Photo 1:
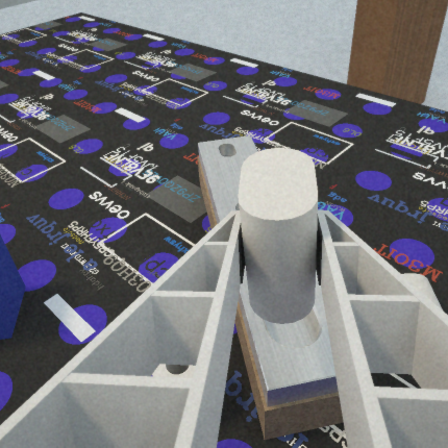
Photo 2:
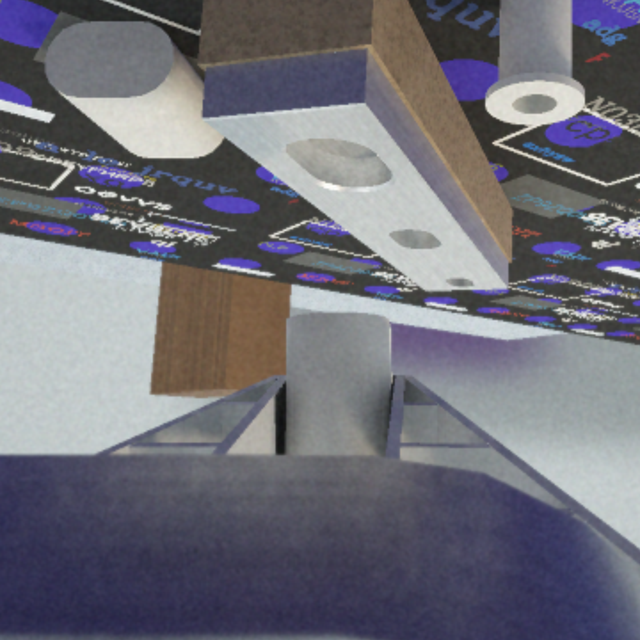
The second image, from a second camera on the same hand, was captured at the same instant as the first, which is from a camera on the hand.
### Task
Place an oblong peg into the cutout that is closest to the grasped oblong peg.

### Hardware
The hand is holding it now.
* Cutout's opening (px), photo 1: (288, 310)
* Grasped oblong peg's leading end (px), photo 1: (281, 280)
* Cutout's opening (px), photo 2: (341, 167)
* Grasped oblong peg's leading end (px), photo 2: (340, 325)
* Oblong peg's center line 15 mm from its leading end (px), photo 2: (341, 395)
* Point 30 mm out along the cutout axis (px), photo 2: (334, 284)
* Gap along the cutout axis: 43.5 mm
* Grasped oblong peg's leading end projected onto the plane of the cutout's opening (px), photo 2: (351, 132)
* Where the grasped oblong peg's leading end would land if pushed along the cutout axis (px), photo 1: (278, 356)

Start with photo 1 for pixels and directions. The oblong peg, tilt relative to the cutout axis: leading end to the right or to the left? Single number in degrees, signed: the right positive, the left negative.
3

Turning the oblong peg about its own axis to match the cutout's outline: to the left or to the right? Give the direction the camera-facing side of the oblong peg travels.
Right

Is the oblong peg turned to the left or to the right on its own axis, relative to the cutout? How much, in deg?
16° left

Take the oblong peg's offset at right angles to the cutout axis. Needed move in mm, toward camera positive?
-22.4 mm
